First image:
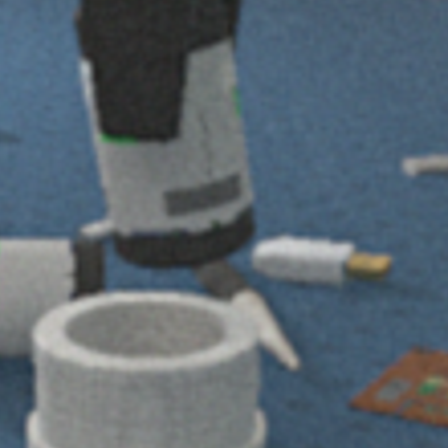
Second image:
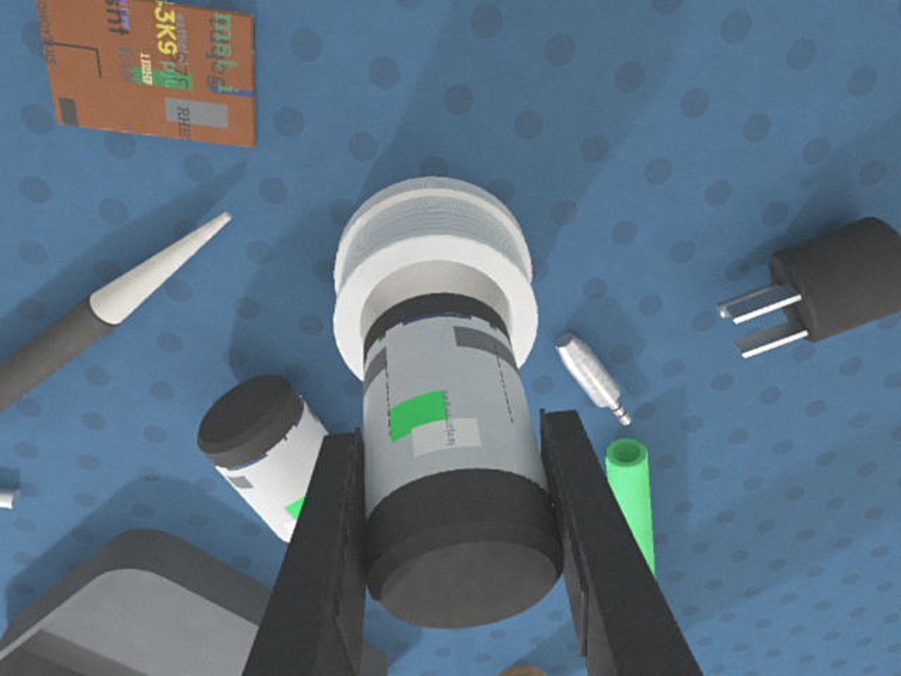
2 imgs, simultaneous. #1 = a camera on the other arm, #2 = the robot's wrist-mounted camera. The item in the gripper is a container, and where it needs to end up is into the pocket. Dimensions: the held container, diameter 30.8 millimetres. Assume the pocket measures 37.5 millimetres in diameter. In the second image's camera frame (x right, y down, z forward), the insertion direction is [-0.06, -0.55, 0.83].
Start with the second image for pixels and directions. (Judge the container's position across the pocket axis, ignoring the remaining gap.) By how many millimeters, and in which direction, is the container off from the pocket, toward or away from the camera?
9 mm toward the camera
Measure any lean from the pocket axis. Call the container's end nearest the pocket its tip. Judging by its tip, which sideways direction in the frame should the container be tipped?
Right
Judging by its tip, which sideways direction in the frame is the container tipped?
Left
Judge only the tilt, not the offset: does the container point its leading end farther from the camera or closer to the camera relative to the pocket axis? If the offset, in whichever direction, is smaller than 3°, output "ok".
closer
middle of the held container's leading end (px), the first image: (187, 249)
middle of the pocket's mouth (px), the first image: (147, 328)
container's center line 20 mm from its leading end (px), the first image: (172, 159)
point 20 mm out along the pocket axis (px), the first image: (147, 241)
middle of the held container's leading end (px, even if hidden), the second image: (436, 343)
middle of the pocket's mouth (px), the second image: (436, 328)
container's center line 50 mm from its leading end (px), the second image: (465, 561)
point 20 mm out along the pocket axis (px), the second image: (439, 378)
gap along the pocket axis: 19 mm
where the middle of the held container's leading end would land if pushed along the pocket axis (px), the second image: (433, 296)
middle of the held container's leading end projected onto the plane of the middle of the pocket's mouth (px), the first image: (186, 332)
